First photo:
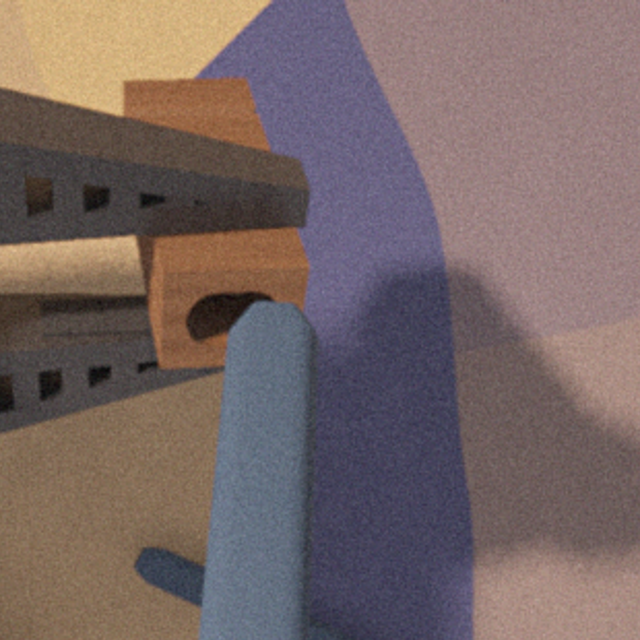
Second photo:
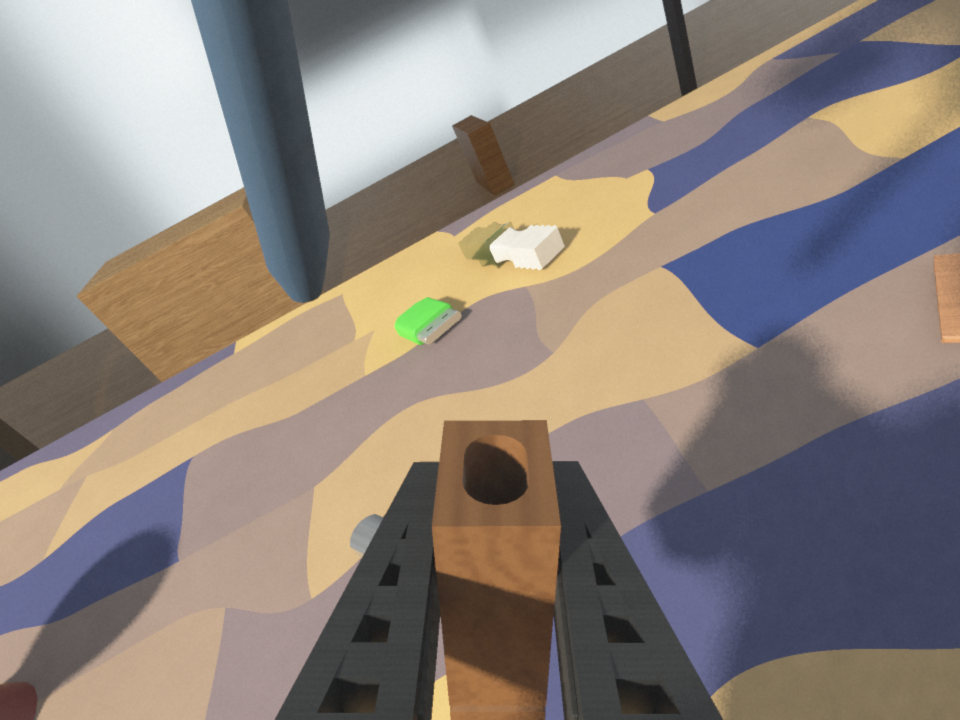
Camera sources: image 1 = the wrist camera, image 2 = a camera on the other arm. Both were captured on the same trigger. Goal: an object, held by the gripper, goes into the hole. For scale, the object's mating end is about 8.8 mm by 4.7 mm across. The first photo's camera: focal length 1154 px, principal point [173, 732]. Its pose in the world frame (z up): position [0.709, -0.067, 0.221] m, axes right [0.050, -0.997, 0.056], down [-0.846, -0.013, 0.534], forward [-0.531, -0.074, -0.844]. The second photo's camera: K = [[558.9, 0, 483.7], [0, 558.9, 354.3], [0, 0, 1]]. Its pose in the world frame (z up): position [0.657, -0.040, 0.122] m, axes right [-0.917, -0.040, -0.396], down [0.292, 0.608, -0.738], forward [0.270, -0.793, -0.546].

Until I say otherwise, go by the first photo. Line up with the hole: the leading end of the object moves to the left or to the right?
Left

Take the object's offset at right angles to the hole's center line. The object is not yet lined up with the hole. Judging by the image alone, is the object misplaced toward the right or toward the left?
Toward the right

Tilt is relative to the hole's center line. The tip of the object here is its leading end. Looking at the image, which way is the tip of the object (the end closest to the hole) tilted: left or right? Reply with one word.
right

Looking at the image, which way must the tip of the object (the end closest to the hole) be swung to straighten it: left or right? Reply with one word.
left

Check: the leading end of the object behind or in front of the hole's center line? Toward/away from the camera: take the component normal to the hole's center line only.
In front

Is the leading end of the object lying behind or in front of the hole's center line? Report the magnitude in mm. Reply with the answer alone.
16.8 mm in front

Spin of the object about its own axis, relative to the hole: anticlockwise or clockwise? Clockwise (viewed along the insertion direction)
Anticlockwise

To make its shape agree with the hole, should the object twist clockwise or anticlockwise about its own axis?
Clockwise
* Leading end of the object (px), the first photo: [274, 314]
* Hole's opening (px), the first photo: [232, 319]
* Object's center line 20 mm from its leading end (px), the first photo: [265, 460]
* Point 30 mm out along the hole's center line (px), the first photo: [276, 489]
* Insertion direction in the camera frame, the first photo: [-0.13, -0.81, 0.57]
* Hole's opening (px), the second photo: [495, 467]
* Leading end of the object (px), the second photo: [307, 285]
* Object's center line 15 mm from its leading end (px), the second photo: [270, 123]
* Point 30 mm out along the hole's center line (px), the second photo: [493, 215]
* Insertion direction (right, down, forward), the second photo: [0.02, 0.85, 0.53]
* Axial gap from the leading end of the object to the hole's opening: 24.0 mm
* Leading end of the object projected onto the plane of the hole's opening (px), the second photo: [346, 474]
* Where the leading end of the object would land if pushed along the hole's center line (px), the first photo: [235, 182]

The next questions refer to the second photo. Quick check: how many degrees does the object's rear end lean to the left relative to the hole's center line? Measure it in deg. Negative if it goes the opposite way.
-1.0
